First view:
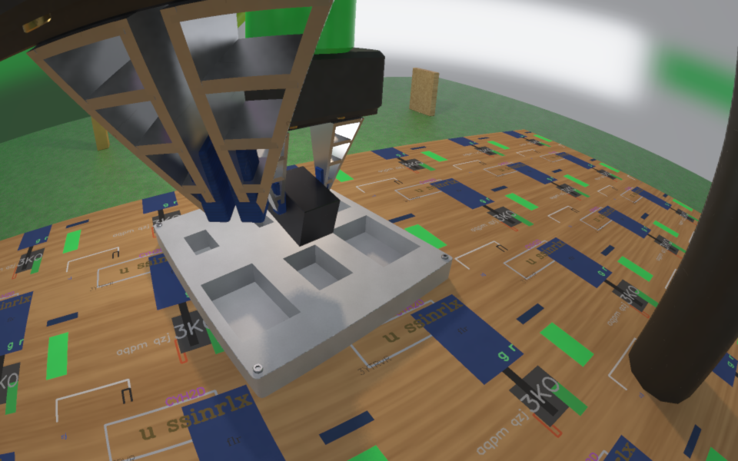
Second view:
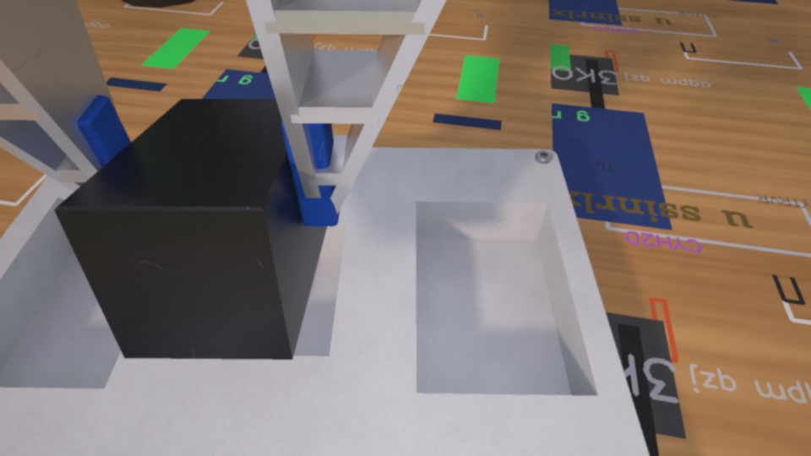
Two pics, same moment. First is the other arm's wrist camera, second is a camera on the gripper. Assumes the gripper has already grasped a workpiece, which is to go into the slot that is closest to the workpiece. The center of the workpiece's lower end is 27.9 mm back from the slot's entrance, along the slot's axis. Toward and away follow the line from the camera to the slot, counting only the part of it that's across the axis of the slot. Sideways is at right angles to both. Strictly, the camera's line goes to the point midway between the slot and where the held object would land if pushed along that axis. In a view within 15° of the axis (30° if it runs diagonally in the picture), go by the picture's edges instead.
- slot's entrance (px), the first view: x=317, y=265
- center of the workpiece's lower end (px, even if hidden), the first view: x=299, y=221
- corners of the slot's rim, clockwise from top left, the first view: x=282, y=258, x=315, y=244, x=353, y=272, x=319, y=290
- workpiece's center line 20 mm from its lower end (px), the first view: x=302, y=199
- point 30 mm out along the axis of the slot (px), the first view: x=316, y=230
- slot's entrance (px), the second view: x=284, y=280
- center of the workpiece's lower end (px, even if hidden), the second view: x=245, y=277
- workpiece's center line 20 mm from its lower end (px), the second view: x=225, y=192
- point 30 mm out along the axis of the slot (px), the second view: x=261, y=202
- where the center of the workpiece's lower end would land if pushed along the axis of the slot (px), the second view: x=272, y=345
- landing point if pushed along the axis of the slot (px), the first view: x=300, y=253
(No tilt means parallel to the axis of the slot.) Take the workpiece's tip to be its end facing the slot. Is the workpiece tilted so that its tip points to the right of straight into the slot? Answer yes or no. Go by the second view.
no
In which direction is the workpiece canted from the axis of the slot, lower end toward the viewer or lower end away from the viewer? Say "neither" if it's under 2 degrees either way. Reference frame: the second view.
toward
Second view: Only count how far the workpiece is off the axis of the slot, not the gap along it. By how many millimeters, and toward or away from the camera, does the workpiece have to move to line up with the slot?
18.0 mm away from the camera.
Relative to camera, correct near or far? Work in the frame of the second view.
Far
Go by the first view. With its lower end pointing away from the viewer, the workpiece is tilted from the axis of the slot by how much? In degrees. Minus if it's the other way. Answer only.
11
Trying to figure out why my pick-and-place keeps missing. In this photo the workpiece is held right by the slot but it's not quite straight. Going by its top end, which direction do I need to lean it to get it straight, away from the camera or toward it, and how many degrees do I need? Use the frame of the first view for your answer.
Away from the camera, 11°
